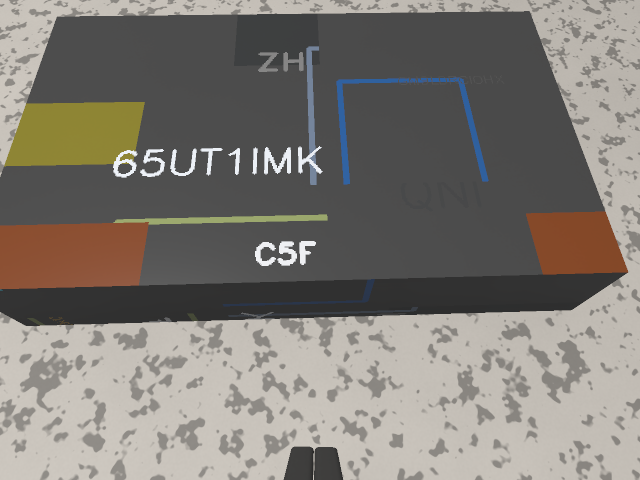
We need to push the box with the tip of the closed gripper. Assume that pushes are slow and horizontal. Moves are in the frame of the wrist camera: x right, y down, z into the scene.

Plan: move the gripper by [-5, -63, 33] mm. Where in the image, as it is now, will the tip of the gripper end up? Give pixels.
[299, 195]

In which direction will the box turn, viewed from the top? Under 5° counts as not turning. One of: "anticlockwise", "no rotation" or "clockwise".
no rotation

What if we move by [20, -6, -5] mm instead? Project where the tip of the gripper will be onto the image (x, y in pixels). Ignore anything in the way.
[410, 446]
